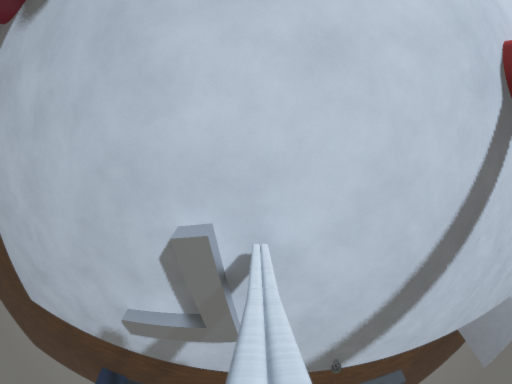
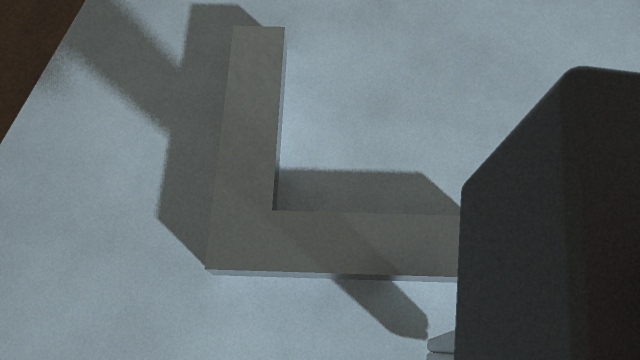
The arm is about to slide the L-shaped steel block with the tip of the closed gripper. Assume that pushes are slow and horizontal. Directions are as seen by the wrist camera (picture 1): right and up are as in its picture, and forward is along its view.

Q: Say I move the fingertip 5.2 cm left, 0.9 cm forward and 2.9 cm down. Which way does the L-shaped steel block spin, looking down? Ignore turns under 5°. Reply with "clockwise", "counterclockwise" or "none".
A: counterclockwise

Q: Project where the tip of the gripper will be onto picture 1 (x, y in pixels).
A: [191, 282]
